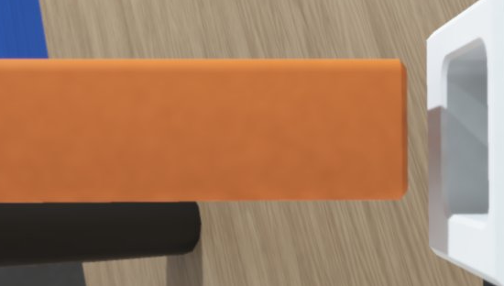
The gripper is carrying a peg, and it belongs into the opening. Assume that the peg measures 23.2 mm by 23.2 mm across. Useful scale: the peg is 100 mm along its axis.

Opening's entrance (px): [462, 135]
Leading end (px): [394, 131]
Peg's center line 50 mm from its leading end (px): [108, 132]
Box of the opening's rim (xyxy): [441, 39, 487, 225]
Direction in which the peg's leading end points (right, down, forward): [1.00, 0.00, 0.04]
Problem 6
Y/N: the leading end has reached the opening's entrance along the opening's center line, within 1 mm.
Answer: No
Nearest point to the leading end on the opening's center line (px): [417, 135]
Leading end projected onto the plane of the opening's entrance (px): [432, 131]
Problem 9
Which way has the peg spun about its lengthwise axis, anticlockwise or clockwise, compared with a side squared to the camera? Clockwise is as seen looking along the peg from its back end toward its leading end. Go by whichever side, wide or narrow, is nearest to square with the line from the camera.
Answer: Anticlockwise
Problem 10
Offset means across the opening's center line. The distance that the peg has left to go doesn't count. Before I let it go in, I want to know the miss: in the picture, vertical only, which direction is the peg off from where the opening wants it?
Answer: Up
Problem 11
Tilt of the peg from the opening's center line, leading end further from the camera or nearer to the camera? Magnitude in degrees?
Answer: Further, 1.6°
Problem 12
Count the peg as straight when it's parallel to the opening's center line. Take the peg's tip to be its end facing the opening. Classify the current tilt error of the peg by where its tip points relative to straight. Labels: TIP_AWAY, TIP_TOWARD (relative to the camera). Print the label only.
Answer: TIP_AWAY
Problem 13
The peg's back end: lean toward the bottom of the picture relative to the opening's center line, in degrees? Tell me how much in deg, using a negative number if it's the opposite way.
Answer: -0.1
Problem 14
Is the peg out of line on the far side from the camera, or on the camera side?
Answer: On the far side from the camera, 20 mm.
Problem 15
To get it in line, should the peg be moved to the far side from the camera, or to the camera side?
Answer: To the camera side, 20 mm.
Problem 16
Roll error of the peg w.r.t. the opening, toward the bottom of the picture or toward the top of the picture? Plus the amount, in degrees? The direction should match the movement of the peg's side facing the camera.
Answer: Down, 0.1°
